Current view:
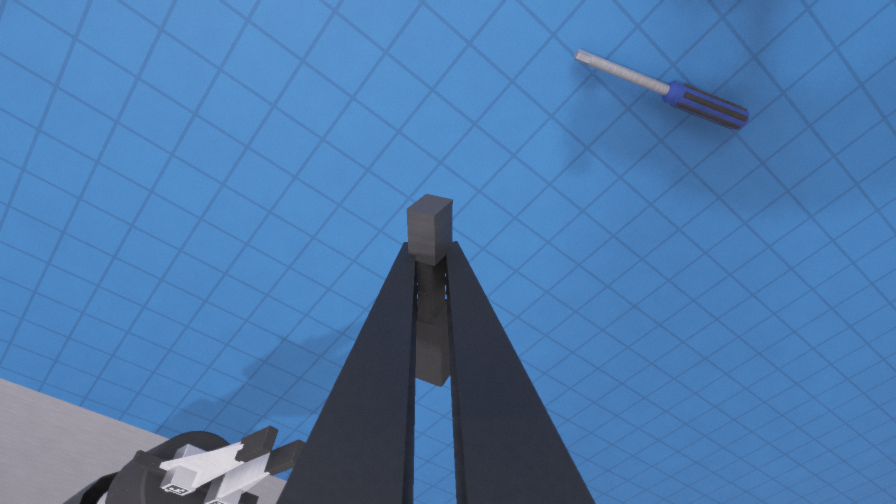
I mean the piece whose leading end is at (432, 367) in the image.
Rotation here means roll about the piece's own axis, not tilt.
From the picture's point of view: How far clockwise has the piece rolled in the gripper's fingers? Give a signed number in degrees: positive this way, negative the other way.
29
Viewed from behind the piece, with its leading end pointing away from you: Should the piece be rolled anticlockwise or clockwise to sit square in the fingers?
anticlockwise
